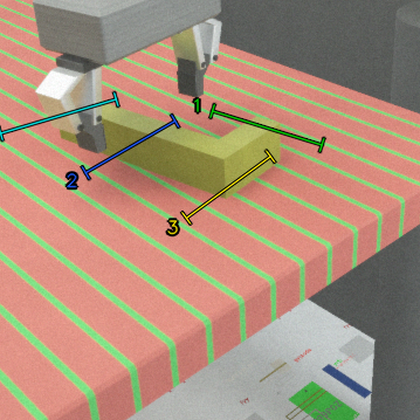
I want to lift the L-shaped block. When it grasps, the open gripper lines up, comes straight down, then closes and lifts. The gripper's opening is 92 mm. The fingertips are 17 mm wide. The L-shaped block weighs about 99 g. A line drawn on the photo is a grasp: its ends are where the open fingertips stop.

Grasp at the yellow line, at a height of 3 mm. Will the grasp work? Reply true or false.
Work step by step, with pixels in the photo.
Open fingertips: (186, 218) and (270, 156)
Way in: a finger hits the L-shaped block at (278, 124).
Answer: false
